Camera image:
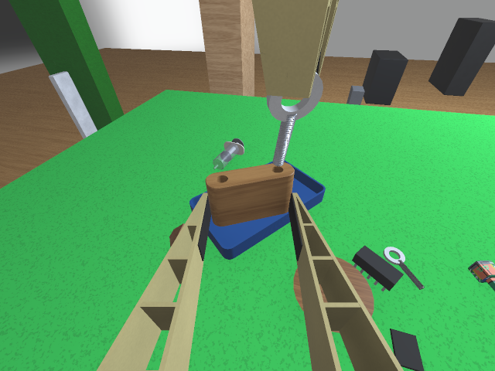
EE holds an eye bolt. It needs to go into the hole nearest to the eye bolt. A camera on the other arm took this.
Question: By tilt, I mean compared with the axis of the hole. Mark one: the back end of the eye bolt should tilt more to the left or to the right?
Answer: left
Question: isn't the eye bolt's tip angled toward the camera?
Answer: no
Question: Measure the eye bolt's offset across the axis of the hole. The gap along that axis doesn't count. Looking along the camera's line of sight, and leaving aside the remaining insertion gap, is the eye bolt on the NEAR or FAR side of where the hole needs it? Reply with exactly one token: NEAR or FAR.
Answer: NEAR
